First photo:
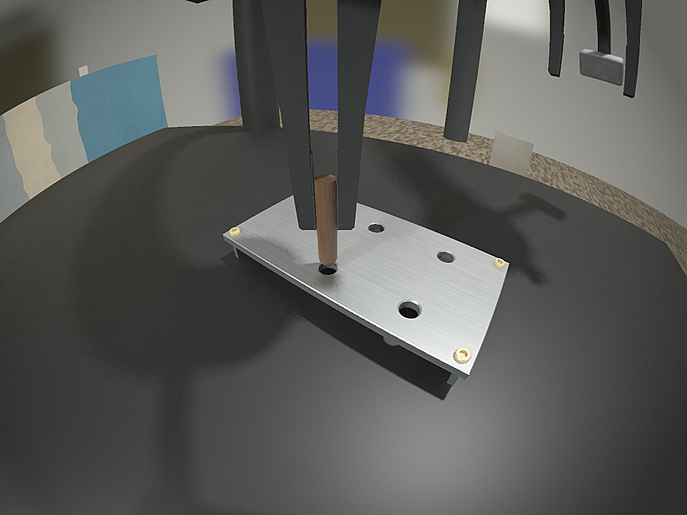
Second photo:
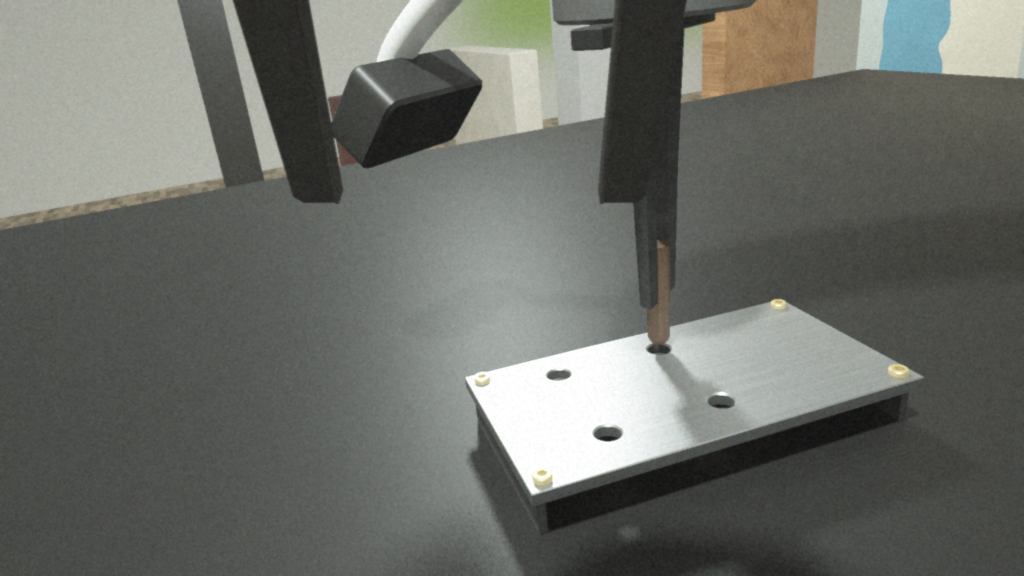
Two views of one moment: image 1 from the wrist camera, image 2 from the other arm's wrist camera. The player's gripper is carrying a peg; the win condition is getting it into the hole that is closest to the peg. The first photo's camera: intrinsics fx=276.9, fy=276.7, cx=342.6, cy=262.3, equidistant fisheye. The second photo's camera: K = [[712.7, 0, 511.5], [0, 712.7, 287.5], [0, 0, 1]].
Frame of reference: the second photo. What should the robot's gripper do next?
It's lined up and straight, so push it straight in.
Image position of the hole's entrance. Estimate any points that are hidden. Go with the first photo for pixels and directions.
(328, 267)
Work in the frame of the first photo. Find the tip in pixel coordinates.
(328, 263)
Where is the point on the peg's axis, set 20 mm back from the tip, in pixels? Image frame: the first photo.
(326, 226)
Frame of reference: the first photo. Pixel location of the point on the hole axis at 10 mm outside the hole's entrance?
(327, 250)
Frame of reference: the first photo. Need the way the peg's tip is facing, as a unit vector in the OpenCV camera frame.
[0.00, 0.76, 0.64]
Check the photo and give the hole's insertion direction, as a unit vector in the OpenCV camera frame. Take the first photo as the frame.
[0.00, 0.76, 0.65]
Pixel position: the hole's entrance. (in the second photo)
(659, 348)
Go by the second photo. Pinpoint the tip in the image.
(658, 343)
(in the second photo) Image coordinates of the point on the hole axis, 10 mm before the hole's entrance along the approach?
(658, 325)
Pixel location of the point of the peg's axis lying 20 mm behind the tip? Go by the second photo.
(658, 296)
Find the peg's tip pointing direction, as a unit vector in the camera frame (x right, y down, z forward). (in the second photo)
[0.09, 0.92, 0.39]
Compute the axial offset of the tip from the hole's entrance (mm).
2.3
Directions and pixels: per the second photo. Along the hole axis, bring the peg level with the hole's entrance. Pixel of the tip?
(659, 348)
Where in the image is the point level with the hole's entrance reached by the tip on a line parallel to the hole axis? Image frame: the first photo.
(328, 267)
